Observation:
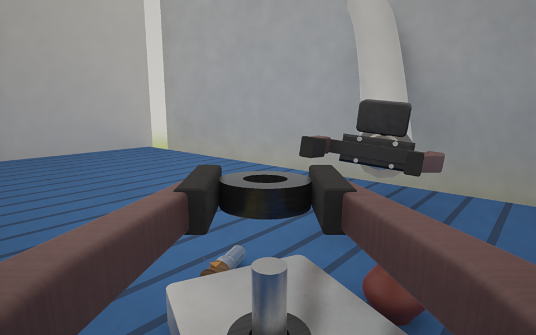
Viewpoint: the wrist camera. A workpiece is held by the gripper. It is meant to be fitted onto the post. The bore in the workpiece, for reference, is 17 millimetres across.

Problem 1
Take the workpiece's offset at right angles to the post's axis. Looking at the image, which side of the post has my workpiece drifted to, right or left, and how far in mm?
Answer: Left, 1.7 mm
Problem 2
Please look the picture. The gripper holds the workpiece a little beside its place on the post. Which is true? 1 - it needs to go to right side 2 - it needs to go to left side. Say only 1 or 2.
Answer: 1
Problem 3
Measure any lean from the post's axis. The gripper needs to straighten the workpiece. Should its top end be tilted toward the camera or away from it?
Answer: toward
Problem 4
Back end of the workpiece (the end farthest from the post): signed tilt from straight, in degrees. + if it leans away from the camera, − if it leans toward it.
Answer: 2°
